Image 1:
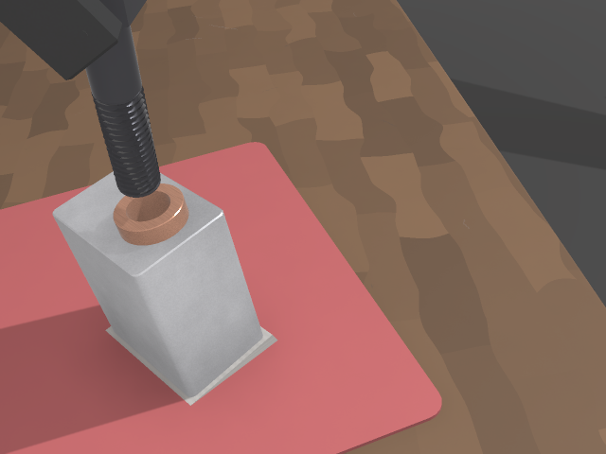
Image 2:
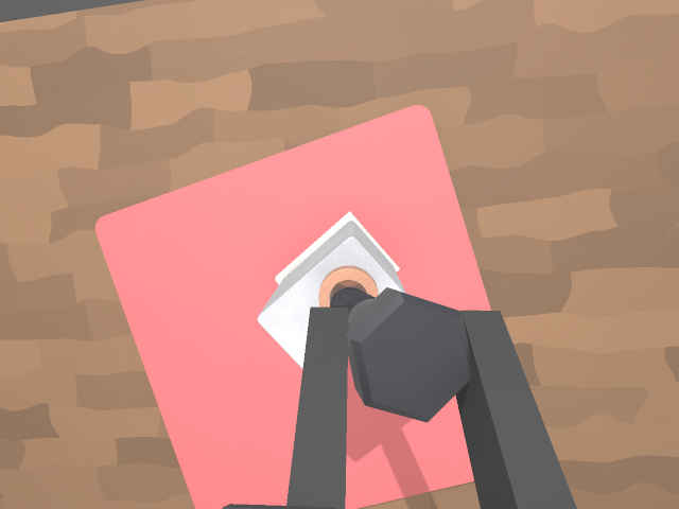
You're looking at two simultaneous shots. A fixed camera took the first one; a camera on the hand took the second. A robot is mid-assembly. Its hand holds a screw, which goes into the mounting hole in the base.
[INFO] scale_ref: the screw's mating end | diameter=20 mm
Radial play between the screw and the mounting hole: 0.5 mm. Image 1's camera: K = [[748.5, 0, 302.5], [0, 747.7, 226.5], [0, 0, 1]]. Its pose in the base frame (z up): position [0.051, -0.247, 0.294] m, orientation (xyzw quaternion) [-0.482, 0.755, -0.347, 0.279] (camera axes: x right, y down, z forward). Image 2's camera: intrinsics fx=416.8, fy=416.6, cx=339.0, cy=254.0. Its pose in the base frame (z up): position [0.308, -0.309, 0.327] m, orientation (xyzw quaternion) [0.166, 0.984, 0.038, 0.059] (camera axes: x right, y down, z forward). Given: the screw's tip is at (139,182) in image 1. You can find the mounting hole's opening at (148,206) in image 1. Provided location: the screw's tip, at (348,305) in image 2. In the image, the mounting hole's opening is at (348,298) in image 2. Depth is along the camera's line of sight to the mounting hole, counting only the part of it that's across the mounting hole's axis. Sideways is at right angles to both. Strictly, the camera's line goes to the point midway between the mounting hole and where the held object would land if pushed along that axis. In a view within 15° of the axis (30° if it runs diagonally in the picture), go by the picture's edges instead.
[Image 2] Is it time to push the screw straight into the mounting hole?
Not yet. Swing the screw's rear end 10° left and 10° to the far side, pivoting on its leading end. Then slide it straight in.
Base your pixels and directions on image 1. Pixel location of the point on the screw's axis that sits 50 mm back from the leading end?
(118,96)
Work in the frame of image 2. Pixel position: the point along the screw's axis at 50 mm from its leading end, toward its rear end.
(369,321)
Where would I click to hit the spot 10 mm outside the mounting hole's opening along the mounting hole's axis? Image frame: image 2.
(348,303)
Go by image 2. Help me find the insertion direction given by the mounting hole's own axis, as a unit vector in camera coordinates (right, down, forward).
[0.03, -0.18, 0.98]
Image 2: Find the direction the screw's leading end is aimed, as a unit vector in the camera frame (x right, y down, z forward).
[-0.14, -0.01, 0.99]
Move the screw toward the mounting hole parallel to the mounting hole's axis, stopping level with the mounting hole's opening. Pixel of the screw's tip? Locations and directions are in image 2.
(348,297)
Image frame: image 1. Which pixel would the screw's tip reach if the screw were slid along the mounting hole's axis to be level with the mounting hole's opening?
(148,205)
